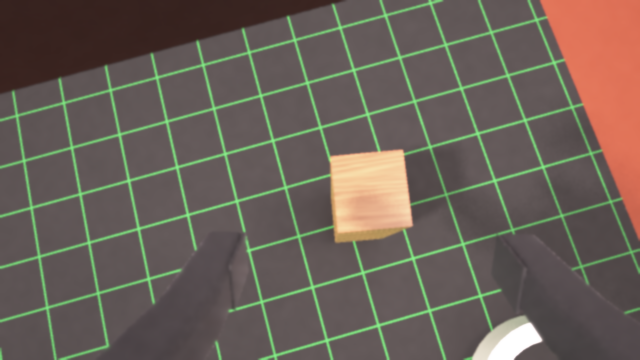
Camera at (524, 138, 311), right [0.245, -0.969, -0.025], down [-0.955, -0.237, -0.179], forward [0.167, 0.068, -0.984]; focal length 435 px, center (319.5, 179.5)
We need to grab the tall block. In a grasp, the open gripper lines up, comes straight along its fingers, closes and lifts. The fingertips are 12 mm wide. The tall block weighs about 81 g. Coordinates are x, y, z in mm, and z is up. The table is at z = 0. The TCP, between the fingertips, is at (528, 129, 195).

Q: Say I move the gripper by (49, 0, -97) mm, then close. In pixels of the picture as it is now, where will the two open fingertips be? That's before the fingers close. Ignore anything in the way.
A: (310, 158) and (439, 158)

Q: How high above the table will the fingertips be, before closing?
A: 99 mm

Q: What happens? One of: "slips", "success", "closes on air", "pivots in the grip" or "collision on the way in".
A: success

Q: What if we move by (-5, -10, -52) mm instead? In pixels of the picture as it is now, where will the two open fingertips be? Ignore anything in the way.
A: (294, 274) and (465, 276)

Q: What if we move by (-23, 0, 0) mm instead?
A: (222, 340) and (477, 344)
